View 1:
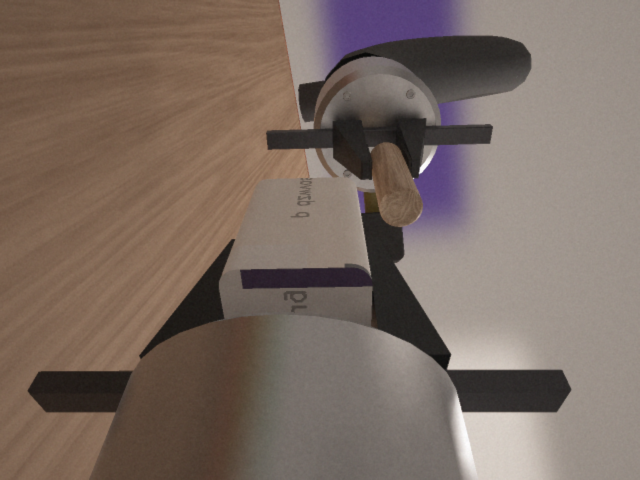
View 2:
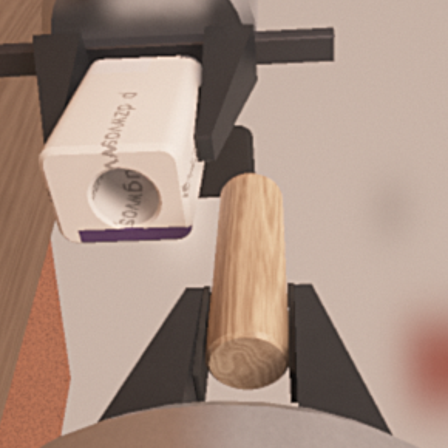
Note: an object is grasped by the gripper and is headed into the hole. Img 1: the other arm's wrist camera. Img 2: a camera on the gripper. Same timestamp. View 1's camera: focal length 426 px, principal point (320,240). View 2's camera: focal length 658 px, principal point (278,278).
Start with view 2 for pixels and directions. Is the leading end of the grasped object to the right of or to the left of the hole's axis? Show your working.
Tip at (251,199), hole at (124,199)
Gap along the axis ≈ 1.3 mm
Pushed straight in, it lands at (251,196)
Its miss has a component of 123.8 px to the right
Scale that way ≈ 3.85 px/mm
Offset = 123.8 / 3.85 = 32.2 mm
Answer: Right
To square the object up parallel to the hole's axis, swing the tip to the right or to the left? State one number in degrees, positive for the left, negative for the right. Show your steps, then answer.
Tip at (251,199)
50 mm back along its center line: (248,331)
If it were straight, that would be at (243,331)
The difference has a component of 4.2 px to the right
At about 4.92 px/mm, that's 4.2 / 4.92 = 0.9 mm
Its rear end leans asin(0.9 / 50) = 1° that way, so its tip points to the left
Answer: -1
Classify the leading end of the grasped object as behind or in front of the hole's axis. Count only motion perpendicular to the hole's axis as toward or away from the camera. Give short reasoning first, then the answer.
Tip at (251,199), hole at (124,199)
Gap along the axis ≈ 1.3 mm
Pushed straight in, it lands at (251,196)
Its miss has a component of 29.4 px toward the viewer
Scale that way ≈ 3.21 px/mm
Offset = 29.4 / 3.21 = 9.2 mm
Answer: In front
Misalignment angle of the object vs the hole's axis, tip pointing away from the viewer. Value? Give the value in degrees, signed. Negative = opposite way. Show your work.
If it were straight, the object would be seen about 32° from end-on
It's seen about 32° from end-on
Its rear end leans 32 - 32 = 0°
Answer: 0
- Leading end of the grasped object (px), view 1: (401,208)
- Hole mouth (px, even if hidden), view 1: (312,213)
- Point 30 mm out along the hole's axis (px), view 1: (314,183)
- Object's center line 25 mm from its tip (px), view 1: (393,183)
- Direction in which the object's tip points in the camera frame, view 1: [-0.03, 0.49, -0.87]
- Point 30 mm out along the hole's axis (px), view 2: (101,270)
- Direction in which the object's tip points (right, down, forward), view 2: [-0.02, -0.63, 0.78]
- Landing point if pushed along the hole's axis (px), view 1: (402,210)
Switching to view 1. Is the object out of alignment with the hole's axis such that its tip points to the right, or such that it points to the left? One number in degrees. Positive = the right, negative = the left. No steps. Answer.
-1
